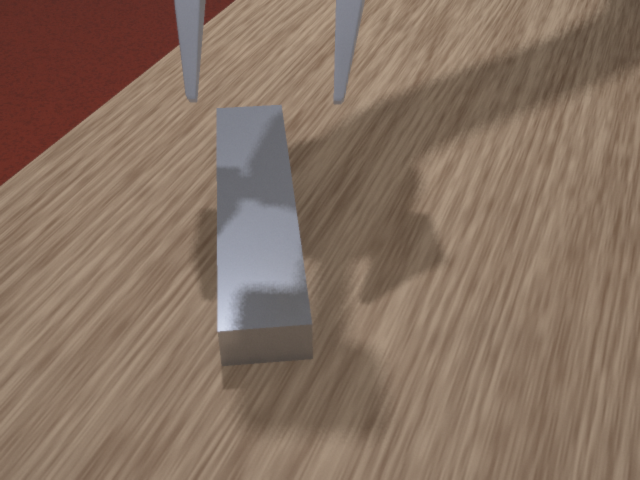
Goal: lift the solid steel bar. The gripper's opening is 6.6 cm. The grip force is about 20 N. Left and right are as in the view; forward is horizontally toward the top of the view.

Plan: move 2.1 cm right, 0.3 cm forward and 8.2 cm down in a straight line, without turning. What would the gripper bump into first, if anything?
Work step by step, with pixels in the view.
Path of the gripper's tip: (264, 101) to (310, 233)
Height above the table: 8.2 cm to 0.0 cm
After 6.2 cm, a finger hits the solid steel bar at (236, 201).
Answer: The solid steel bar
